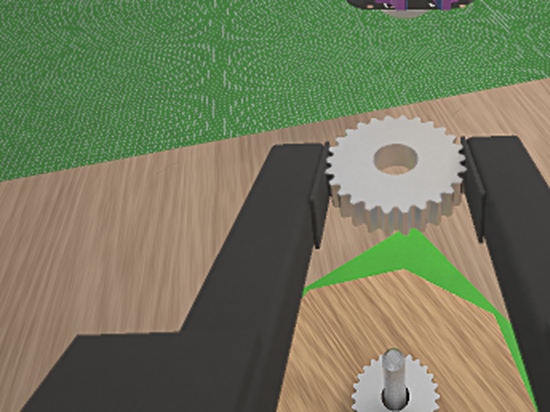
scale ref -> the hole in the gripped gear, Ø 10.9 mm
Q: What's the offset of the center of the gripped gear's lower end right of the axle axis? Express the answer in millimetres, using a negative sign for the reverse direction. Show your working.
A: Bottom at (396, 181), axle at (393, 356)
Gap along the axis ≈ 85.9 mm
Pushed straight on, it lands at (401, 355)
Its miss has a component of 8.2 px right
Scale that way ≈ 2.86 px/mm
Offset = 8.2 / 2.86 = 2.9 mm
Final answer: 2.9
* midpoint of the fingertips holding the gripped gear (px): (395, 159)
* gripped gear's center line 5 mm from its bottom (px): (395, 166)
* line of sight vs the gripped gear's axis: 45°
